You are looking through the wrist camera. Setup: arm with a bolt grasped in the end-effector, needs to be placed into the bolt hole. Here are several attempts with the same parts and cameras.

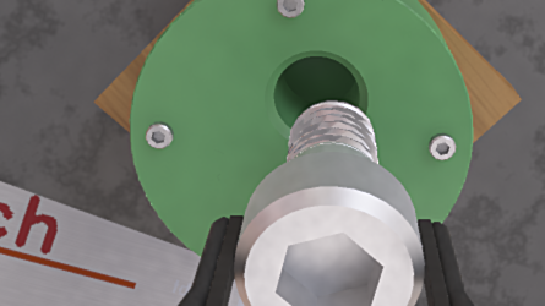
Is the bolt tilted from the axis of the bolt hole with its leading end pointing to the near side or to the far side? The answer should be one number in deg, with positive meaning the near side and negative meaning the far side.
3
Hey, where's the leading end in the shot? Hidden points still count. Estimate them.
[332, 138]

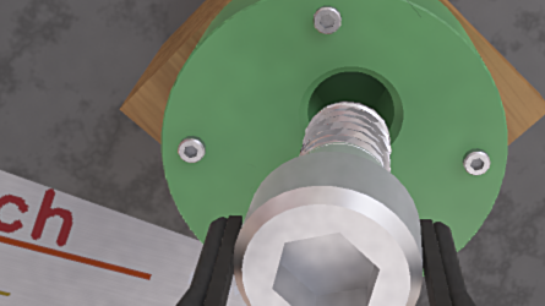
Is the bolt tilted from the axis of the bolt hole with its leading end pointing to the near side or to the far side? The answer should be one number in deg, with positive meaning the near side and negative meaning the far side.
0
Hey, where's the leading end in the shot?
[348, 139]

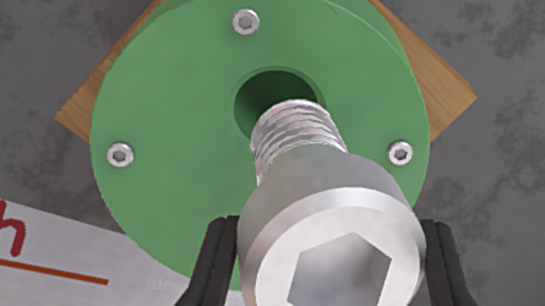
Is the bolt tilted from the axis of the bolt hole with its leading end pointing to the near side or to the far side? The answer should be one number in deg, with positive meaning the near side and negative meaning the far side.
0
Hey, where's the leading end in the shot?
[293, 136]

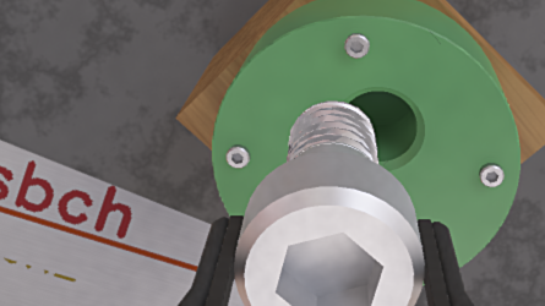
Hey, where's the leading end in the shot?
[332, 138]

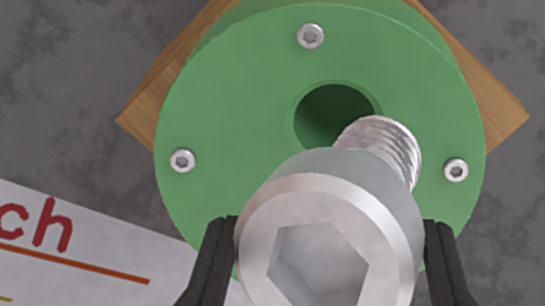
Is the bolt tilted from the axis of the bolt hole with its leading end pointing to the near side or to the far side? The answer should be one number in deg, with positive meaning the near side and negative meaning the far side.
-7
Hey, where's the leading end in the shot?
[379, 154]

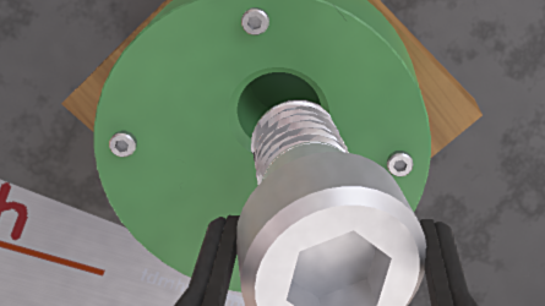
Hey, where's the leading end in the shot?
[293, 138]

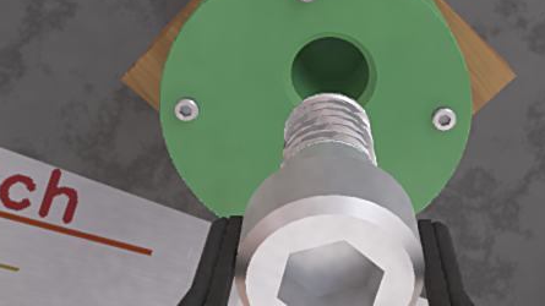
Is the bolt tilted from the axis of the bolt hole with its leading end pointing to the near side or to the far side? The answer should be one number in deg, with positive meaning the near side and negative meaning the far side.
5
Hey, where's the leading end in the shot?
[328, 129]

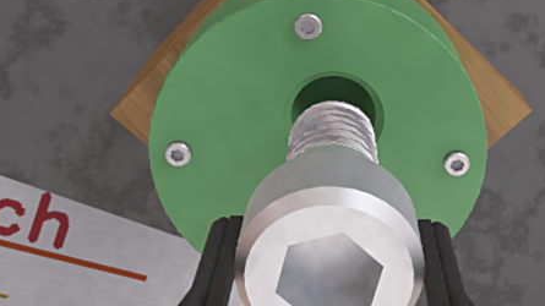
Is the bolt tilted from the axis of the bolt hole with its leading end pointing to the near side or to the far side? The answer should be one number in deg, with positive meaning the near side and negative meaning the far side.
0
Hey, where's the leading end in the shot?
[332, 138]
